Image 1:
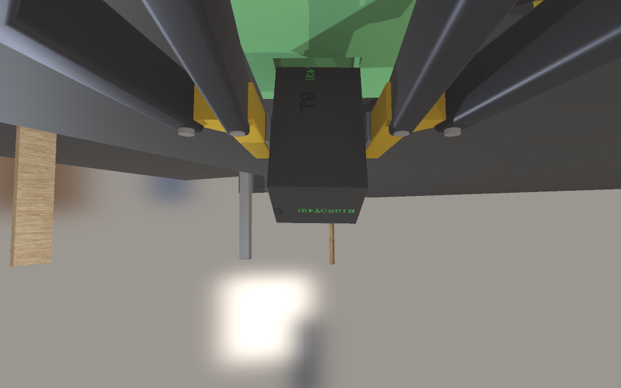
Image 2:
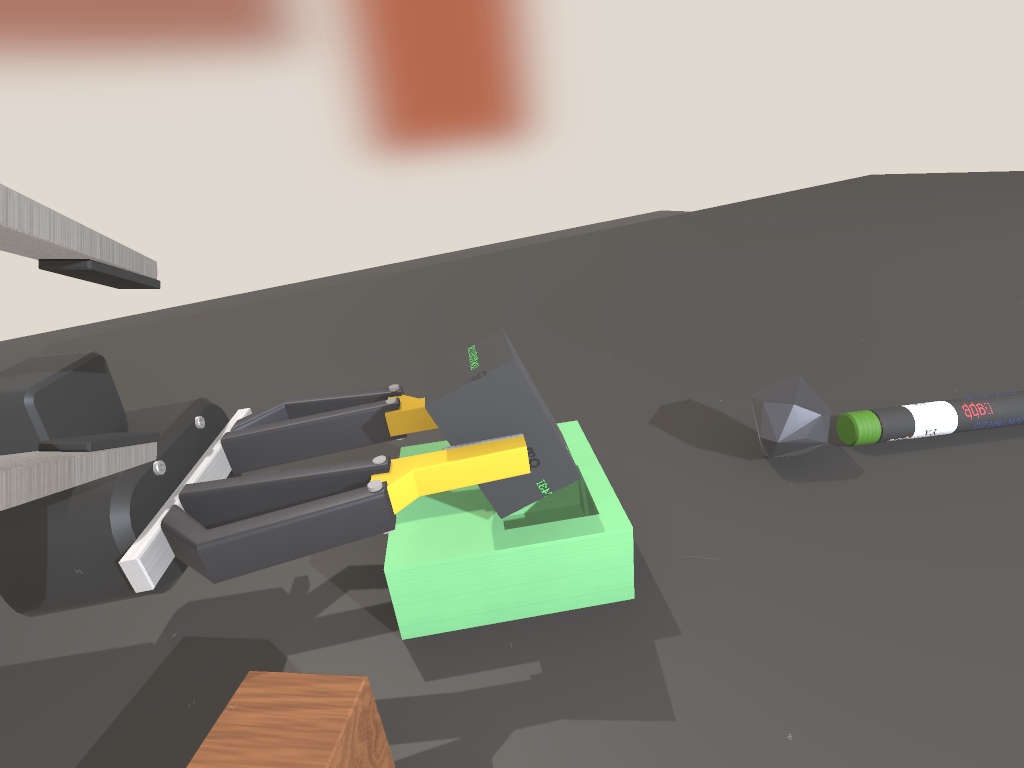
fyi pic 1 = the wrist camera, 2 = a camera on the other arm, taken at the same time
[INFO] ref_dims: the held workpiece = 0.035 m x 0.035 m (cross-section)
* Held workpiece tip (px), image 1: (317, 96)
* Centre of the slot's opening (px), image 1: (316, 76)
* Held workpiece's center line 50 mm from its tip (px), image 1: (316, 192)
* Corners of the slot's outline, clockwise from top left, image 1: (272, 58), (362, 57), (351, 91), (281, 92)
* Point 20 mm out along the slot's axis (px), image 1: (317, 117)
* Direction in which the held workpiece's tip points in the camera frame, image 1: [0.01, -0.90, 0.43]
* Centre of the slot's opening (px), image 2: (544, 494)
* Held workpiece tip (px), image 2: (533, 474)
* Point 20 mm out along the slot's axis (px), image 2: (539, 453)
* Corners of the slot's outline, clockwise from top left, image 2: (495, 477), (577, 464), (599, 514), (504, 529)
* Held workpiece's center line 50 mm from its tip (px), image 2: (474, 378)
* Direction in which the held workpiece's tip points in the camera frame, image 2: [0.46, 0.78, 0.42]
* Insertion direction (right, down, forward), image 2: [0.11, 0.91, 0.40]
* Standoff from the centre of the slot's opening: 10.7 mm
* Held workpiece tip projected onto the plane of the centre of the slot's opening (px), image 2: (536, 495)
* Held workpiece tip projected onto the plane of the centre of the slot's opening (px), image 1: (317, 73)
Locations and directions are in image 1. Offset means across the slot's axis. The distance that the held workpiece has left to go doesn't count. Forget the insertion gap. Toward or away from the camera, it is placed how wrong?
Too much toward the camera
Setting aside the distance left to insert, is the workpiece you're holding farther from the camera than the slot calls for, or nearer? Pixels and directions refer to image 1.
Nearer
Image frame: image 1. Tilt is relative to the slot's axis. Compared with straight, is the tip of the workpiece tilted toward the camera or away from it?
The tip is tilted 22° away from the camera.
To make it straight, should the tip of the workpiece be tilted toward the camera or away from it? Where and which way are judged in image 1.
The tip should be tilted 22° toward the camera.
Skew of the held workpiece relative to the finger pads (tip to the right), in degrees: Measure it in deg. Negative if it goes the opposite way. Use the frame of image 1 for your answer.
1
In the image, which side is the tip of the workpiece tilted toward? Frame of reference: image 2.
Right
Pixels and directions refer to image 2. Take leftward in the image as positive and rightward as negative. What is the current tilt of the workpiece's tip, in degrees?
-21°
